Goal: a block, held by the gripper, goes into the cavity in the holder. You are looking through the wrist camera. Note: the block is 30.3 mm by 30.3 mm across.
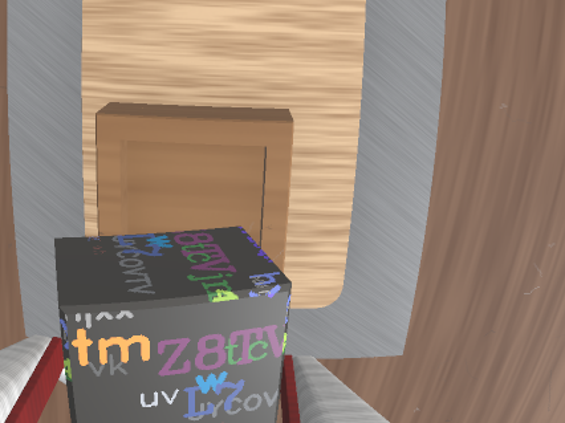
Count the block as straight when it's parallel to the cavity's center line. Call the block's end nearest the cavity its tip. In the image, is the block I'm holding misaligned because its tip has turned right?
No

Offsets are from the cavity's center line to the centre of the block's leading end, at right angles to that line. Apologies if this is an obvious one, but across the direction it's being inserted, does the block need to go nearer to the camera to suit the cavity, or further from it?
nearer

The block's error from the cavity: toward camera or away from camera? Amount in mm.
Away from camera, 6 mm.

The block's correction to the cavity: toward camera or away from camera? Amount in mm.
Toward camera, 6 mm.

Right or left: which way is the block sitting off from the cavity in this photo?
left
